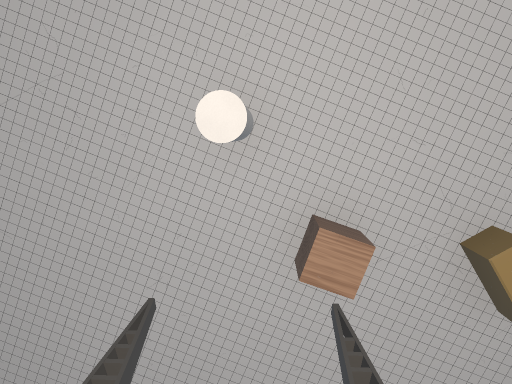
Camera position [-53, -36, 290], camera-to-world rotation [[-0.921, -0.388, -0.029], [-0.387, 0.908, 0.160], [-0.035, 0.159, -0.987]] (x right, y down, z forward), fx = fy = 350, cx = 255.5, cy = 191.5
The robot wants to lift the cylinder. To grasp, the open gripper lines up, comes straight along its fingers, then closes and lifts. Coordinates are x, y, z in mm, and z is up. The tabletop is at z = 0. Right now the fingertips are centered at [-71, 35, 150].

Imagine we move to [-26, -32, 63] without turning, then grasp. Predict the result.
It's held firmly, and lifts cleanly.

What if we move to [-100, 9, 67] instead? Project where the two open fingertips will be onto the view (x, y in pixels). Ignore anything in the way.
[250, 226] and [367, 228]

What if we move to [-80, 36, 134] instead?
[182, 296] and [341, 301]

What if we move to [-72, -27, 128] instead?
[216, 168] and [380, 171]

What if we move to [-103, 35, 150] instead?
[222, 330] and [398, 335]
